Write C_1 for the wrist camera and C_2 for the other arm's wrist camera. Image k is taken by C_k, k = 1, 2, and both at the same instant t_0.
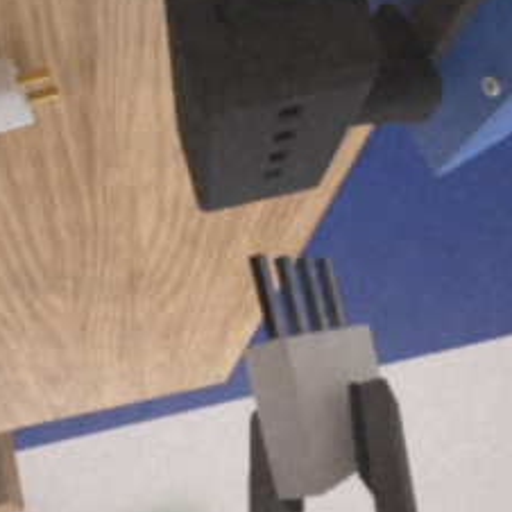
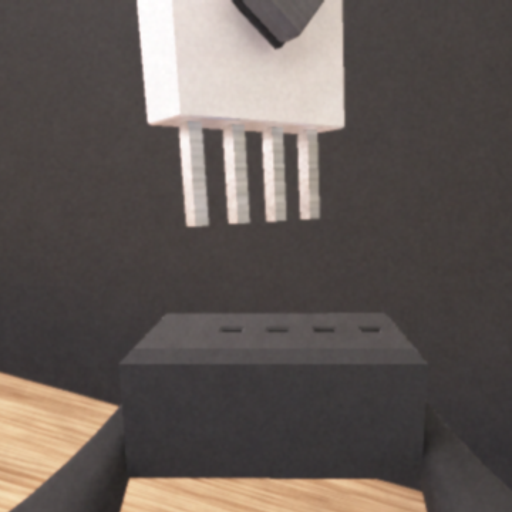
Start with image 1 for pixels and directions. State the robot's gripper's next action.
Turn the gripped item 41° clockwise, as seen from its tail end. Move the gripped item 3 mm right and 7 mm towards the camera. Then push it straight in.
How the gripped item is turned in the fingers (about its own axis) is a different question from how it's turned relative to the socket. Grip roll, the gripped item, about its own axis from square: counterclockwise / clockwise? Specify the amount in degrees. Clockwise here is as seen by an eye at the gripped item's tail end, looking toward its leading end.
15° counterclockwise
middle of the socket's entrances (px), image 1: x=281, y=147
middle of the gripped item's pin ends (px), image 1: x=292, y=257
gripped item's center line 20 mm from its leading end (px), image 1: x=317, y=359
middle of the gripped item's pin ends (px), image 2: x=258, y=221
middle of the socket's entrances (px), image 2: x=301, y=329
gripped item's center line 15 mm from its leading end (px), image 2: x=253, y=127
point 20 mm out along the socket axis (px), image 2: x=302, y=210
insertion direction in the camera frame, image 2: [0.01, 0.97, 0.24]
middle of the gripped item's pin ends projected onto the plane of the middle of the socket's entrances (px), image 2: x=259, y=326
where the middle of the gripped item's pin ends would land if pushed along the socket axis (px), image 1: x=267, y=166
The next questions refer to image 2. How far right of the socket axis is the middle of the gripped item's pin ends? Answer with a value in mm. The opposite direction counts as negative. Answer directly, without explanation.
-7
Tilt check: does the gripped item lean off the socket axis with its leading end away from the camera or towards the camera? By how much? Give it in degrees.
2° towards
